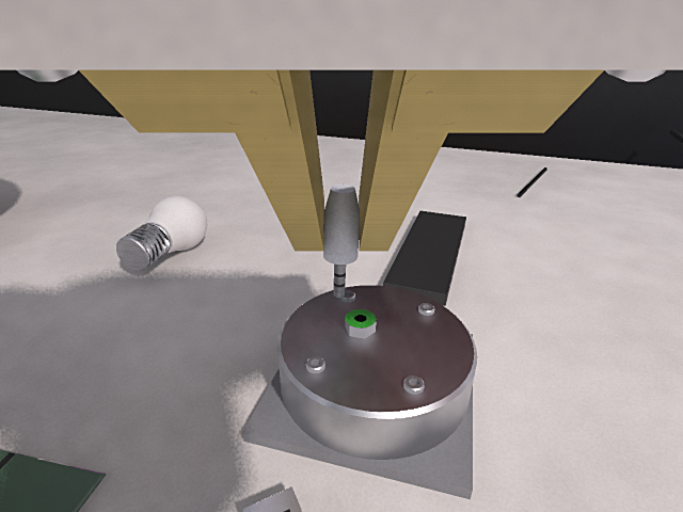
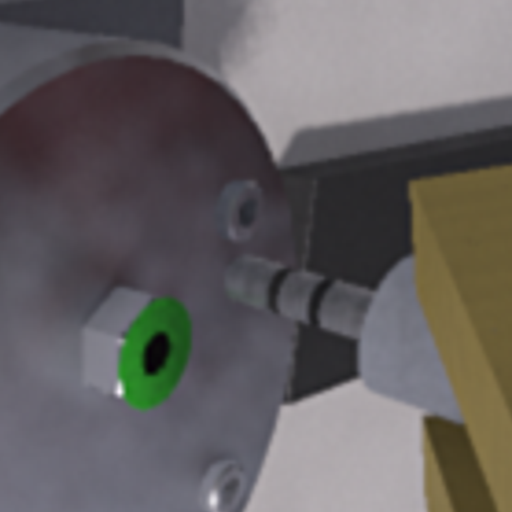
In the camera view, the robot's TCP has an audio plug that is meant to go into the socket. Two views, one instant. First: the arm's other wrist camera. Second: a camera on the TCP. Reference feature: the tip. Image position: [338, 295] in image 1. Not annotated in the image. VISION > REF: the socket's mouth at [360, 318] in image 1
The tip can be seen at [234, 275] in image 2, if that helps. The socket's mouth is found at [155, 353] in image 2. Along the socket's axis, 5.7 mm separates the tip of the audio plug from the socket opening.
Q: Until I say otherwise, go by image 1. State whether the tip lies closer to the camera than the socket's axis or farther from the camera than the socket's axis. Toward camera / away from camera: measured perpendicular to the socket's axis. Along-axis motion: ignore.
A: farther
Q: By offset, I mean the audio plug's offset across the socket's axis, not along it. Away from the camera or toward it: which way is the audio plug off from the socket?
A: away
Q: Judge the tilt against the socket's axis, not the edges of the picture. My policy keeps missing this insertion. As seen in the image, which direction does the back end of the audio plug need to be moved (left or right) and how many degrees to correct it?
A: Left, 2 degrees
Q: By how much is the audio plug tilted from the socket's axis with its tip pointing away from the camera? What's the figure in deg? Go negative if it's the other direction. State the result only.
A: 1
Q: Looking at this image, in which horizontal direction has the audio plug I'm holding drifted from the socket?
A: To the left.
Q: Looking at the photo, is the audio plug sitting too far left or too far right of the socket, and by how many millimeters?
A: Too far left, 6.7 mm
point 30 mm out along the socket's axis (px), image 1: [363, 228]
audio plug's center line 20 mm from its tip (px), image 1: [341, 237]
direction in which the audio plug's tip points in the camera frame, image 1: [-0.03, 0.87, 0.50]
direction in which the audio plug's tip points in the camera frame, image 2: [-0.68, -0.31, 0.66]
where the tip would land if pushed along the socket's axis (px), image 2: [174, 260]
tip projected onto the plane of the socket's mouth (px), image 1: [338, 310]
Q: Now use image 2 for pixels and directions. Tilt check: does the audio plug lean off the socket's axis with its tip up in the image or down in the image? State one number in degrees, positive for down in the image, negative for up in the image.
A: -2
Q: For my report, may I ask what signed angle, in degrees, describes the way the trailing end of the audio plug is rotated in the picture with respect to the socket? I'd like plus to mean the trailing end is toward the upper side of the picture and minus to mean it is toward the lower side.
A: -2°
